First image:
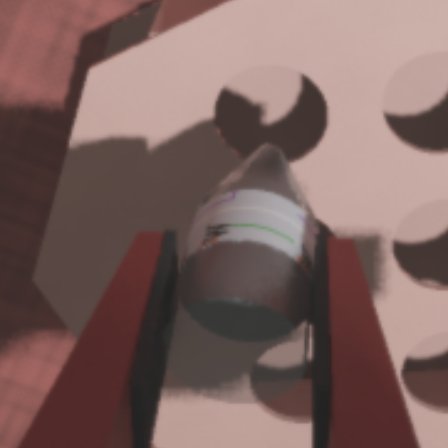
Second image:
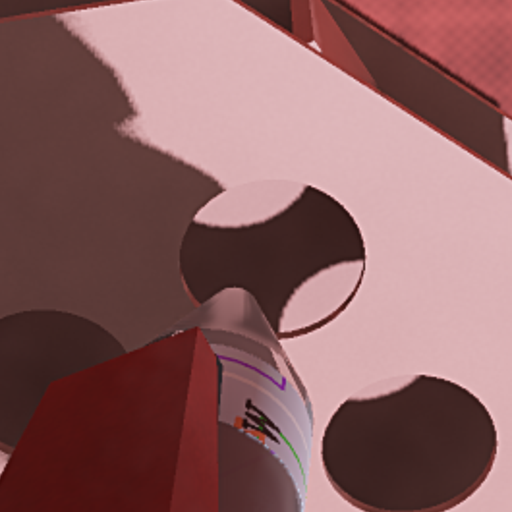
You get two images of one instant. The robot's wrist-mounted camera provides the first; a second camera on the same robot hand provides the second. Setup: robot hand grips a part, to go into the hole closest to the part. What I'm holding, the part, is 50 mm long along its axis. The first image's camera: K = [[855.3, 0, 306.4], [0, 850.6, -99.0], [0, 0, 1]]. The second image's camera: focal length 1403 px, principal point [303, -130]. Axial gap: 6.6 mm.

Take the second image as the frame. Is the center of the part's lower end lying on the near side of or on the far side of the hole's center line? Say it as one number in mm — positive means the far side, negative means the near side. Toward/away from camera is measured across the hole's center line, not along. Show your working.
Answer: The second image: leading end at [235, 307], hole at [272, 261]
The first image: leading end at [269, 155], hole at [271, 116]
Let g be the gap along the axis, d the offset away from the second image's camera, and s the offset to the right in the second image
s ≈ -5.2 mm
In the second image it looks 5.6 mm out along the axis: 0.56 g + 0.83 d + 0.02 s = 5.6
In the first image it looks 0.4 mm across the axis (right is positive): 0.93 d + 0.36 s = 0.4
Solving: g = 6.6 mm, d = 2.4 mm
So: 2.4
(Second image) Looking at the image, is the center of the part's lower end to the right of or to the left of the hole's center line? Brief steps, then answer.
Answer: Leading end at [235, 307], hole at [272, 261]
Gap along the axis ≈ 6.6 mm
Pushed straight in, it lands at [235, 277]
Its miss has a component of 37.7 px left
Scale that way ≈ 7.27 px/mm
Offset = 37.7 / 7.27 = 5.2 mm
So: Left
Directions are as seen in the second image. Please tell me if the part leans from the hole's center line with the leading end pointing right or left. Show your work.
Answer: Leading end at [235, 307]
10 mm back along its center line: [224, 353]
If it were straight, that would be at [234, 355]
The difference has a component of 9.9 px left
At about 7.91 px/mm, that's 9.9 / 7.91 = 1.3 mm
Its rear end leans asin(1.3 / 10) = 7° that way, so its leading end points right
So: Right
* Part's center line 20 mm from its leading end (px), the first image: [257, 222]
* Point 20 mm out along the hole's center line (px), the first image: [266, 168]
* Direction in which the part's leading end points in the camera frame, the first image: [0.08, -0.38, 0.92]
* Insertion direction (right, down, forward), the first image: [0.00, -0.29, 0.96]
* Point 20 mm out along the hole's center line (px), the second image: [276, 355]
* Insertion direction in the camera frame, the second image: [-0.04, -0.31, 0.95]
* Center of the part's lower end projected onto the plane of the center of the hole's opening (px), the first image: [271, 138]
